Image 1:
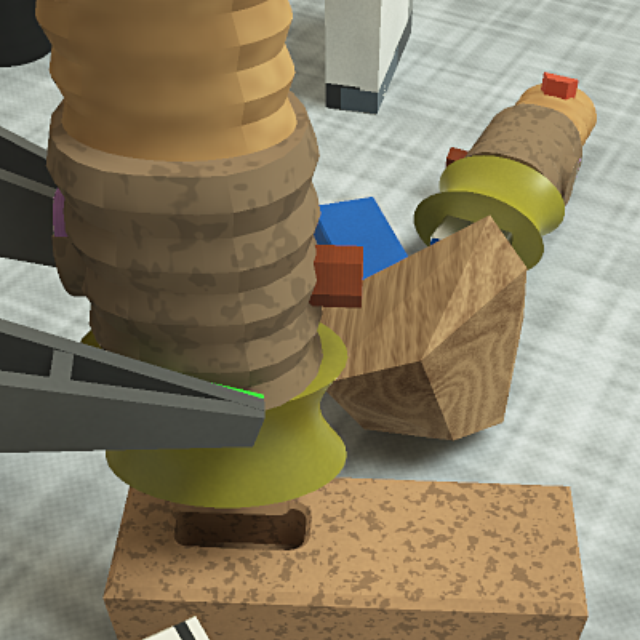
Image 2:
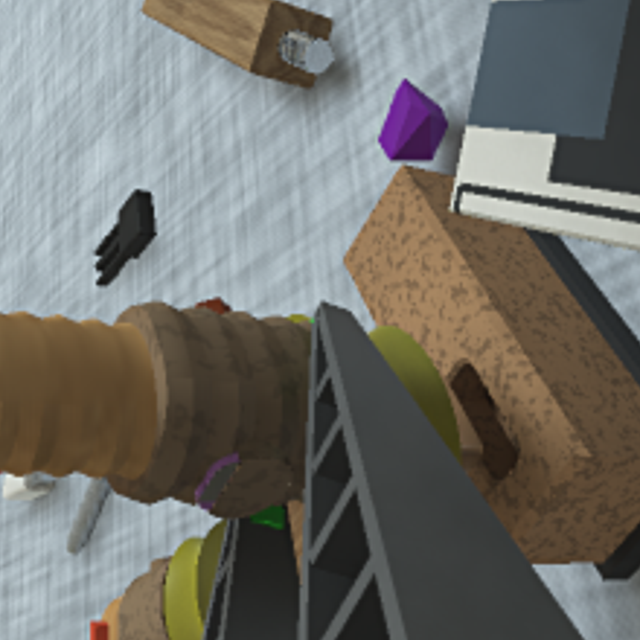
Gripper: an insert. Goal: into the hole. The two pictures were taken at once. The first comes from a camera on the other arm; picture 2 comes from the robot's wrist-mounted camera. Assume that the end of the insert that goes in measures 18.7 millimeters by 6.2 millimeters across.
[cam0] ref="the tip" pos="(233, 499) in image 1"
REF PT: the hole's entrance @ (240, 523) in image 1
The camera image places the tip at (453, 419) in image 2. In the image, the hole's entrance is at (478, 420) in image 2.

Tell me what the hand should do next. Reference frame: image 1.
It's lined up and straight, so guide it straight in.
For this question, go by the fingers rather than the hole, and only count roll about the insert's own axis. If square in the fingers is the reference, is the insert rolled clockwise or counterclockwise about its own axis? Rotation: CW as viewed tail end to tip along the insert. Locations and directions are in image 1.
Clockwise
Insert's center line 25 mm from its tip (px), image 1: (215, 375)
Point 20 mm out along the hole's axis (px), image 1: (228, 434)
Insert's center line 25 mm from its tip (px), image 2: (331, 411)
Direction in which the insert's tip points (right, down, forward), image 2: [0.81, 0.21, 0.54]
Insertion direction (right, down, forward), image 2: [0.82, 0.21, 0.54]
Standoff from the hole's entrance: 6.2 mm
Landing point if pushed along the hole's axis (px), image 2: (480, 421)
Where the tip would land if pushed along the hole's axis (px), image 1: (236, 524)
